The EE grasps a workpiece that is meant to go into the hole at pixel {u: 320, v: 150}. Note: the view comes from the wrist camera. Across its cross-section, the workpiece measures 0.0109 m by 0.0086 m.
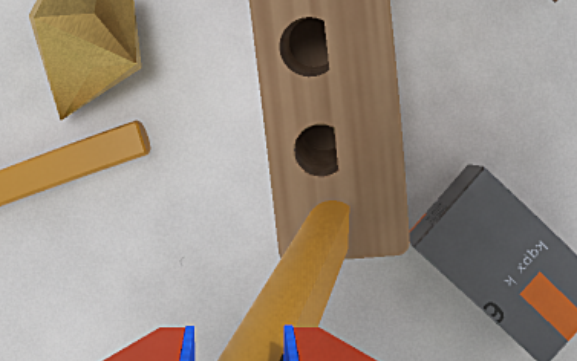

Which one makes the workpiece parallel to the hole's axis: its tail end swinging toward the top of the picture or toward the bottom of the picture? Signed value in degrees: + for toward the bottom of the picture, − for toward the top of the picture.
-1
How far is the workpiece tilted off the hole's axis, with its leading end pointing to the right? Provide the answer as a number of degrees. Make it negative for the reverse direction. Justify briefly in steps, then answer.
Leading end at (333, 225)
50 mm back along its center line: (288, 318)
If it were straight, that would be at (331, 317)
The difference has a component of 42.9 px to the left
At about 7.06 px/mm, that's 42.9 / 7.06 = 6.1 mm
Its tail end leans asin(6.1 / 50) = 7° that way, so its leading end points to the right
Final answer: 7
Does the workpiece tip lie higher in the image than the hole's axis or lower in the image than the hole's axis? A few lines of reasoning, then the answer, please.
Leading end at (333, 225), hole at (320, 150)
Gap along the axis ≈ 12.6 mm
Pushed straight in, it lands at (334, 210)
Its miss has a component of 59.7 px toward the bottom of the picture
Scale that way ≈ 4.56 px/mm
Offset = 59.7 / 4.56 = 13.1 mm
Final answer: Lower
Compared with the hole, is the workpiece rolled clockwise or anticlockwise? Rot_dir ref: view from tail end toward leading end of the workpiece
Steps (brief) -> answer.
Across its leading end, its midline runs from (315, 224) to (351, 227)
Matched to the hole, that would run from (316, 226) to (351, 225)
So it's rolled about 7° clockwise
Final answer: Clockwise
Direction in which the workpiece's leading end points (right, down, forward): [0.23, -0.35, 0.91]
